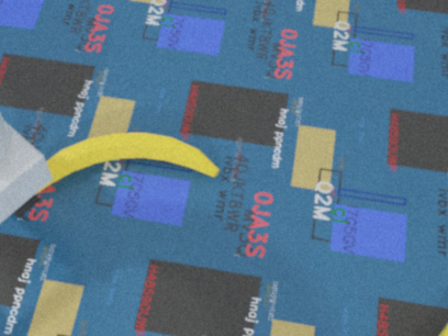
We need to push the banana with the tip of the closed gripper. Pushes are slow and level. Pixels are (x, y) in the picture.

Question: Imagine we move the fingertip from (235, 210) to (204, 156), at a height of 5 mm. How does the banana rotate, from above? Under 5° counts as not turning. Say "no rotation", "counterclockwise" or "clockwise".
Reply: counterclockwise
